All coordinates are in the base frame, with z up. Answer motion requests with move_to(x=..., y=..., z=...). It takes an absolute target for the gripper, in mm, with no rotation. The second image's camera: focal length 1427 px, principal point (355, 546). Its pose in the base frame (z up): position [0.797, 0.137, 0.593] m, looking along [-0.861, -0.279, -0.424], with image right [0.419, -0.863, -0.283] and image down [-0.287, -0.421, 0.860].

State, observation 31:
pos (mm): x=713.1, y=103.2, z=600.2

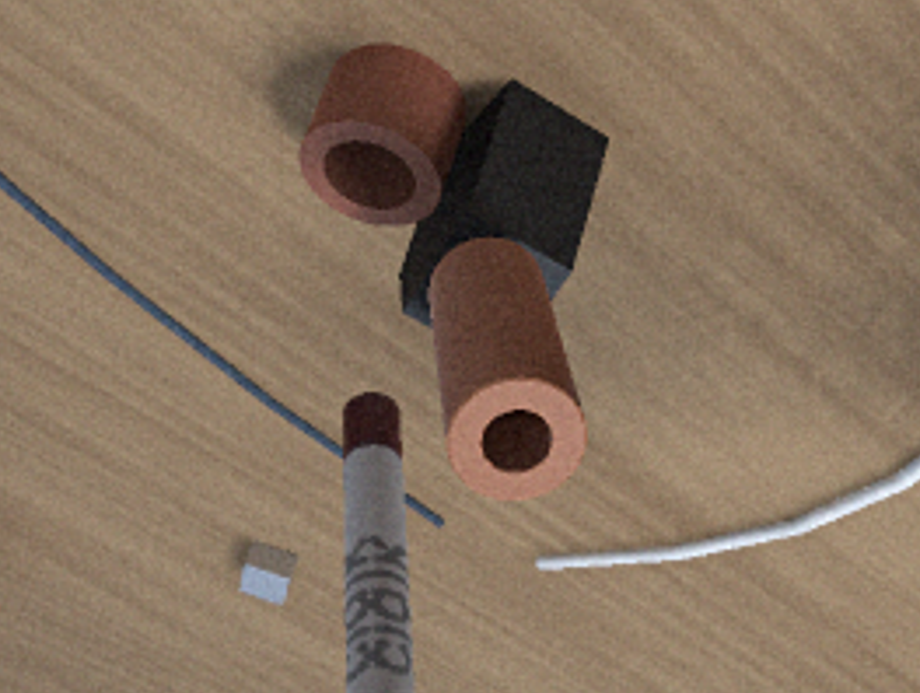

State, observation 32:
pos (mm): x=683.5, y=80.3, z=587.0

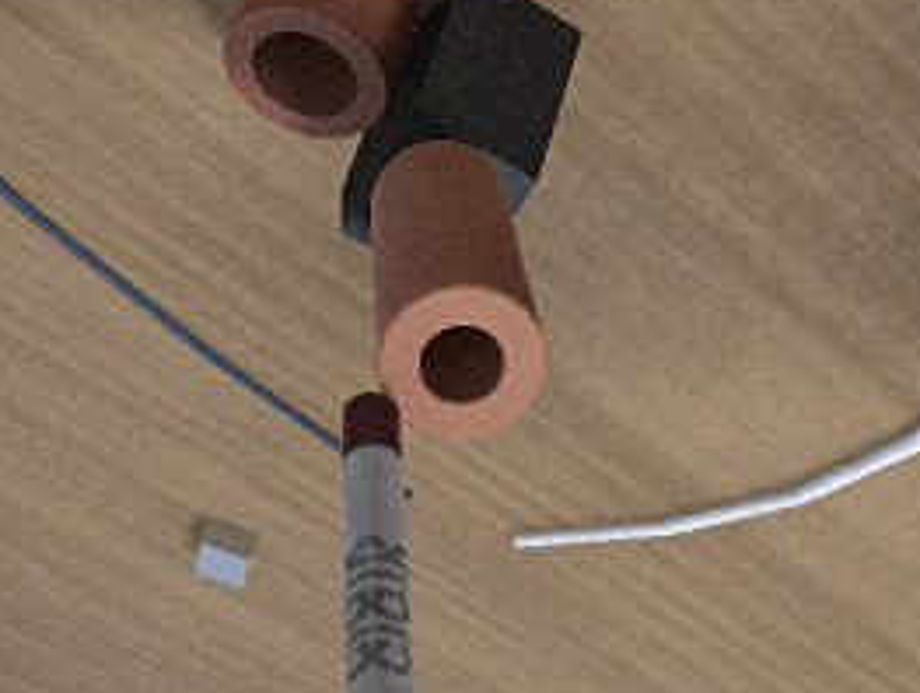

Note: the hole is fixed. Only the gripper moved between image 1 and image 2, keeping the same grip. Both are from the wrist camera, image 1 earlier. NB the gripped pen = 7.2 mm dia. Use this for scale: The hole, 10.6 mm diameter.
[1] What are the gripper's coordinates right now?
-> x=683.5, y=80.3, z=587.0
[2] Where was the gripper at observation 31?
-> x=713.1, y=103.2, z=600.2
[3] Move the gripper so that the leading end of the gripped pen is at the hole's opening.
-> move_to(x=691.7, y=73.4, z=580.4)
